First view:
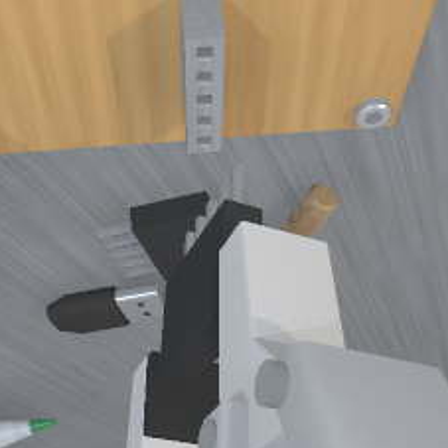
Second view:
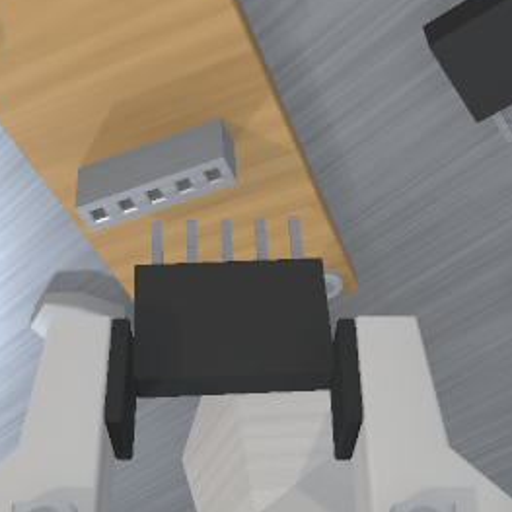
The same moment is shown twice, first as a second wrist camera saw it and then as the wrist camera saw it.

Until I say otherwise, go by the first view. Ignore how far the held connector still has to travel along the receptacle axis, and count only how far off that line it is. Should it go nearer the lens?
Yes
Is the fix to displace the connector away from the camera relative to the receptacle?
No
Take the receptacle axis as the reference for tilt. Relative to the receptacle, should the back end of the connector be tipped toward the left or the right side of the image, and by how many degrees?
Toward the right side, 8 degrees
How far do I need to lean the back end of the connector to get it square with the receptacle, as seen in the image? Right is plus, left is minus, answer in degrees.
8°
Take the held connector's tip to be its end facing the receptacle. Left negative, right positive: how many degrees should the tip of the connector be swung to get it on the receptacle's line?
-8°
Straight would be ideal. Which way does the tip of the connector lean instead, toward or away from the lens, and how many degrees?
Away from the lens, 4°
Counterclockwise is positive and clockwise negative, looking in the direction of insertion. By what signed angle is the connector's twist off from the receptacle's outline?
-22°
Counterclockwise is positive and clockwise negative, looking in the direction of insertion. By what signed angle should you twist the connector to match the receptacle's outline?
+22°
